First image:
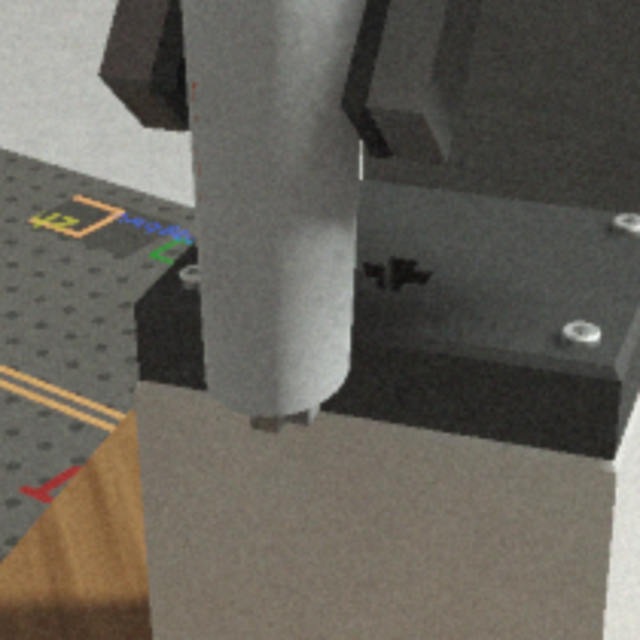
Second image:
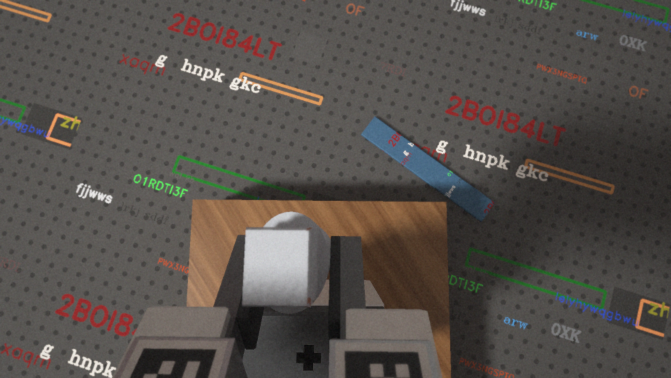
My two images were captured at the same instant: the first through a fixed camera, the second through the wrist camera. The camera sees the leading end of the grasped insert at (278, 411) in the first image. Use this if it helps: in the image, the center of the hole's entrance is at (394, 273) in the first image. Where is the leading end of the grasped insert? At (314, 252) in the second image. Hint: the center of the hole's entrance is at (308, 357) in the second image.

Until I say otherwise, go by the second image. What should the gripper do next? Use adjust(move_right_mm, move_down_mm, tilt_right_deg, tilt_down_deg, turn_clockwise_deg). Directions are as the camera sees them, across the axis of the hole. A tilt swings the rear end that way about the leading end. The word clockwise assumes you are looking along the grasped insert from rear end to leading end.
adjust(-1.7, 34.6, 2, 2, 0)
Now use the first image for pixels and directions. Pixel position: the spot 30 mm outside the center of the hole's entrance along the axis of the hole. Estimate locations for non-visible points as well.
(397, 20)
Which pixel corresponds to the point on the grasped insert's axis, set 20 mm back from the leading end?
(277, 231)
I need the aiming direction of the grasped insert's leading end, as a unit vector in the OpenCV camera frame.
[-0.01, 0.85, 0.53]
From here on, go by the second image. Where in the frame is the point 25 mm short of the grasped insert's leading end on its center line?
(304, 255)
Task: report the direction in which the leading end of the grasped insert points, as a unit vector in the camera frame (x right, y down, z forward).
[0.04, 0.15, 0.99]
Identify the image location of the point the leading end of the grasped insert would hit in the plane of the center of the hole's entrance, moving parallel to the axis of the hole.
(314, 251)
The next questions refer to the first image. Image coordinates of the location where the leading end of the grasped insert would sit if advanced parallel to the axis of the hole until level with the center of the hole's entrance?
(278, 422)
